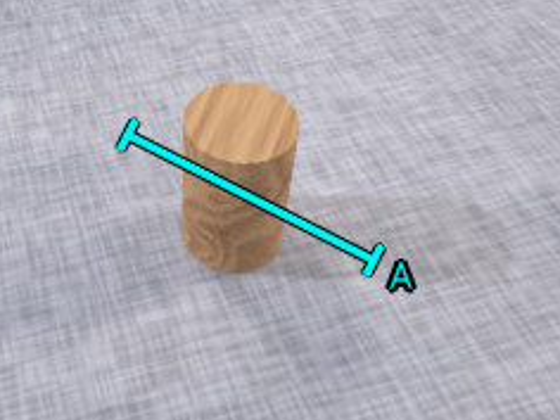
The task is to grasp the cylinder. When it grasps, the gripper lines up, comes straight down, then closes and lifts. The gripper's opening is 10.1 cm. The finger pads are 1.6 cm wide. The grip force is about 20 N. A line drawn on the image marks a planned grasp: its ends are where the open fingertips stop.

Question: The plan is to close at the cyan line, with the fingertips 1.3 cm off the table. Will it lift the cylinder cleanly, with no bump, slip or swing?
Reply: Yes.
